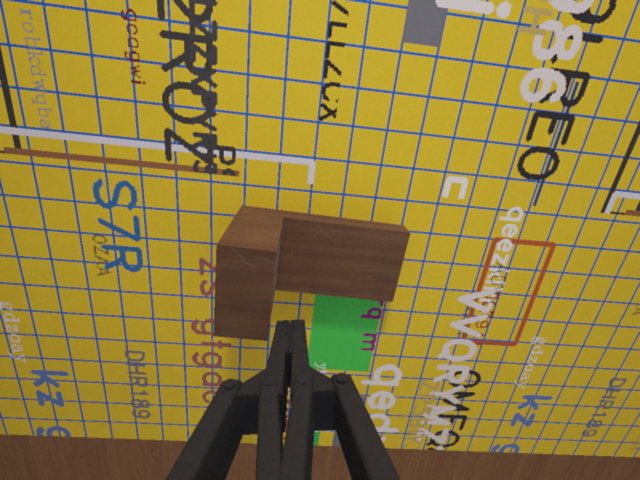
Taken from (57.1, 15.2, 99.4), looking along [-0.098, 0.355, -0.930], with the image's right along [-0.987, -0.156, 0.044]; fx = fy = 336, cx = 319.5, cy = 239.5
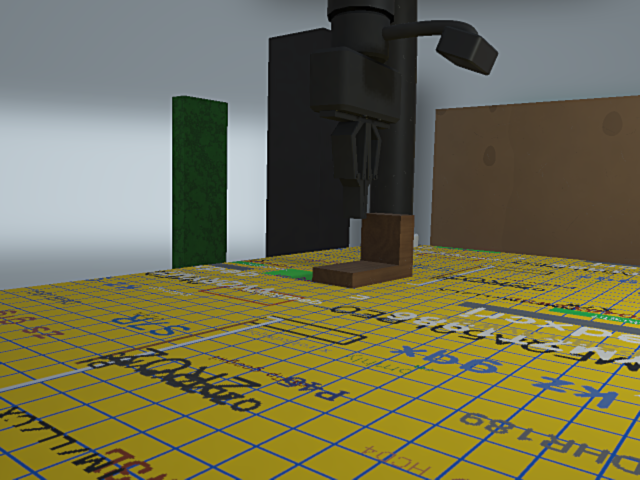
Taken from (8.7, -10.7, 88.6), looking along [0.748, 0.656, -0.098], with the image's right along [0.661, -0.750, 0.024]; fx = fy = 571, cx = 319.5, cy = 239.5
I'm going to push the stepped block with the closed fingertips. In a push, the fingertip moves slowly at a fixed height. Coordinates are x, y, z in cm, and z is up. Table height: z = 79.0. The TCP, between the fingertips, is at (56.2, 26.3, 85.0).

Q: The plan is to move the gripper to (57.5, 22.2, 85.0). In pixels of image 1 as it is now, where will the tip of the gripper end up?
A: (275, 264)

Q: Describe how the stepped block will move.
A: It slides along with almost no turn.

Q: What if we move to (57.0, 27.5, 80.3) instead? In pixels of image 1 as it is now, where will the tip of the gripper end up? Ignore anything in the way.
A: (280, 305)

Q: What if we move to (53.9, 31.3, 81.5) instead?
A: (318, 367)
